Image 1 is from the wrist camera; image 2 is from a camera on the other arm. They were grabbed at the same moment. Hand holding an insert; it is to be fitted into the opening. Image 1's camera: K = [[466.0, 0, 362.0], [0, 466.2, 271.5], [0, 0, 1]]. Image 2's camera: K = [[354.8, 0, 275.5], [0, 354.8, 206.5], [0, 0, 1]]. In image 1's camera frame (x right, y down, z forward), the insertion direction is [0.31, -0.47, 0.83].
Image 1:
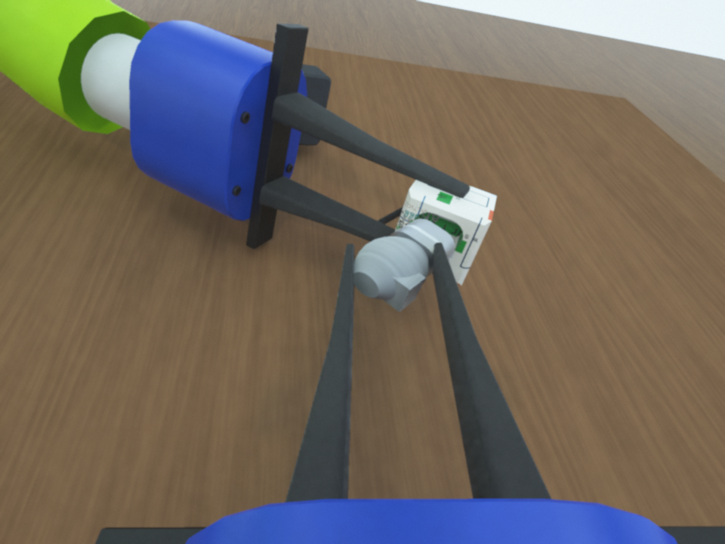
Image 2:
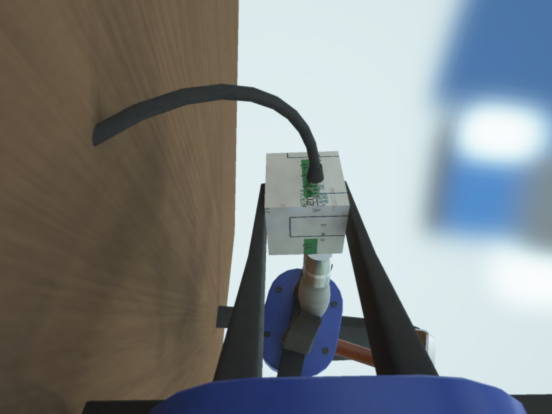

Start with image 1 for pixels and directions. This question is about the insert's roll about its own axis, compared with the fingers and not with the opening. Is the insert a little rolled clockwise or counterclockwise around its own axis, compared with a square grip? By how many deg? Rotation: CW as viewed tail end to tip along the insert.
Clockwise, 21.2°
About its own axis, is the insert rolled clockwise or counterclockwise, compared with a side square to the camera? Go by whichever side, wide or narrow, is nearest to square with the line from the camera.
Counterclockwise
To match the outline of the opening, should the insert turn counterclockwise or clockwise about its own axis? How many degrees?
Counterclockwise, 4.0°
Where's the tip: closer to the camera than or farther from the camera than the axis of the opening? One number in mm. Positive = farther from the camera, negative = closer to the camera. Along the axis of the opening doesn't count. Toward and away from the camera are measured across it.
-3.2
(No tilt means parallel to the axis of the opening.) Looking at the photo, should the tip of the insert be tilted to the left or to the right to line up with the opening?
To the left.
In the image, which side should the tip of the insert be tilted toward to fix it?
Left
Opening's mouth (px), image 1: (437, 231)
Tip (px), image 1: (432, 239)
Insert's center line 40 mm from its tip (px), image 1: (368, 283)
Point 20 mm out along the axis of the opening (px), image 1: (427, 253)
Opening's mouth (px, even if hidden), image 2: (312, 228)
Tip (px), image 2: (318, 249)
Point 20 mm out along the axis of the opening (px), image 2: (311, 255)
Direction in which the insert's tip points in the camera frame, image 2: [0.02, -0.89, -0.45]
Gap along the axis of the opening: 14.8 mm
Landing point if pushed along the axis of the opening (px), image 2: (319, 229)
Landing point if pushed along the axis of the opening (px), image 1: (439, 224)
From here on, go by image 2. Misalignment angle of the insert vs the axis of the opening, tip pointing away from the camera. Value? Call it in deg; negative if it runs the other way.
18.2
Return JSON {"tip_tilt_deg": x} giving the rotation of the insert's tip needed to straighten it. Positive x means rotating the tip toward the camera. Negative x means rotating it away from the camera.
{"tip_tilt_deg": 18.2}
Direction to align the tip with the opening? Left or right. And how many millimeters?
Left, 3.3 mm
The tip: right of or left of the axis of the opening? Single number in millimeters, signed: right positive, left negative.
3.3
